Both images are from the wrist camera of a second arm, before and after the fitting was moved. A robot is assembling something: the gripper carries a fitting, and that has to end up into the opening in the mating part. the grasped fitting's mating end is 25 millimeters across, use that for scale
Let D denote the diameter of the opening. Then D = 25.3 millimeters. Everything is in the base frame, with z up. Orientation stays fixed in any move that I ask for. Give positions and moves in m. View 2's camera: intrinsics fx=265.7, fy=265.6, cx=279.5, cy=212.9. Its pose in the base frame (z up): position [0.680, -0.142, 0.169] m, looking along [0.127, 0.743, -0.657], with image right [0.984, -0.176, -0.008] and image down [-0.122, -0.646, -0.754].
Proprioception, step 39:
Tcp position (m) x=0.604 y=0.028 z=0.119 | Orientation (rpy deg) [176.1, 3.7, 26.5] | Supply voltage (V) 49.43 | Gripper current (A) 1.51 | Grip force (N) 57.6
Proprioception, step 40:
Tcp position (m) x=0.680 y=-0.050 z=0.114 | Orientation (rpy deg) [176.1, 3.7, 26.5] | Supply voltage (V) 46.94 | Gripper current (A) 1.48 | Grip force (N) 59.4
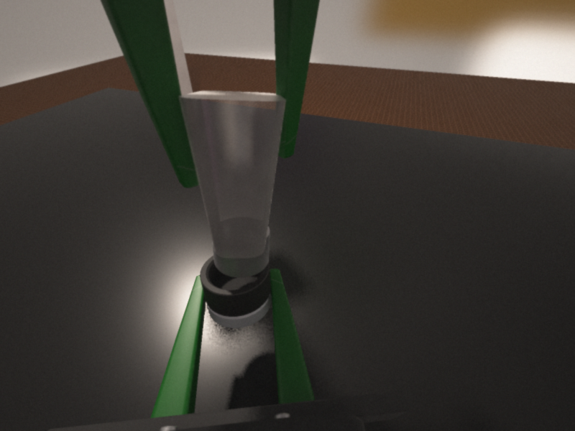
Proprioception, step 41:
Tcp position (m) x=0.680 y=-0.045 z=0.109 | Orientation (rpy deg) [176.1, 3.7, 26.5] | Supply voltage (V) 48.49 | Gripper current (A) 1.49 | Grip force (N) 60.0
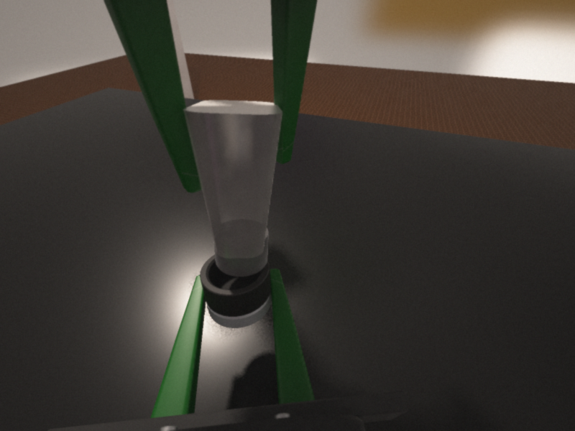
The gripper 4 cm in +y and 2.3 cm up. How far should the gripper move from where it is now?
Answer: x=0.000 y=0.040 z=0.023
